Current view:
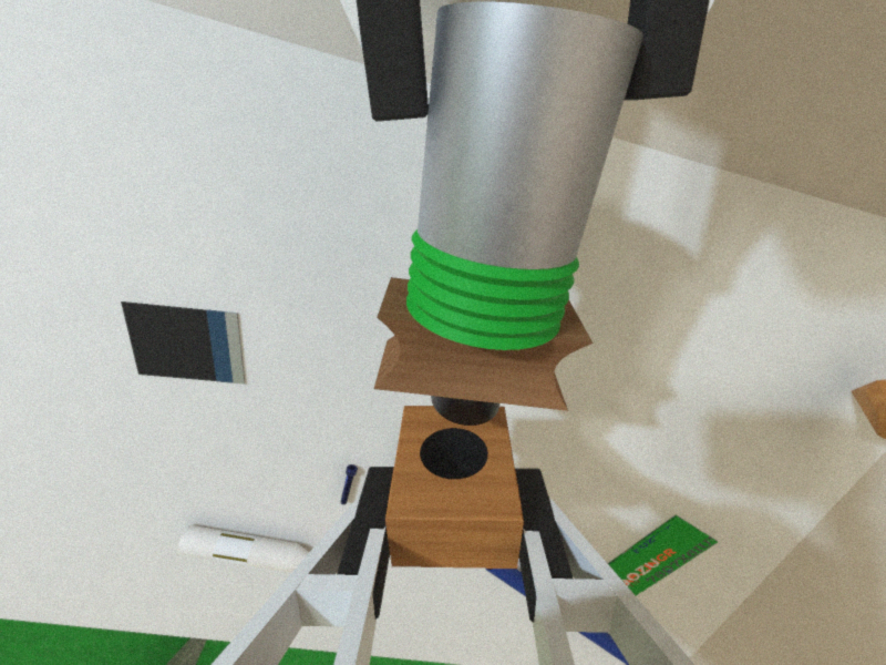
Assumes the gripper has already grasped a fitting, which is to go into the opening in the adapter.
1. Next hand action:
Tilt the fitting's rear end 8 deg left, pivoting on its tip. Shift the fitting 0.23 cm left and 0.34 cm to the near side. Then slide it straight in.
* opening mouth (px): [453, 451]
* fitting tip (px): [464, 402]
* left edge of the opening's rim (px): [419, 451]
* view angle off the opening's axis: 44 deg
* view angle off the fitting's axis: 51 deg
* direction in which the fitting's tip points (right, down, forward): [-0.12, 0.85, 0.50]
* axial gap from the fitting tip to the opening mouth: 1.16 cm
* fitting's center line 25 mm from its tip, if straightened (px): [466, 299]
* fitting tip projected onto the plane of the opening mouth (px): [464, 441]
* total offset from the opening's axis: 0.41 cm
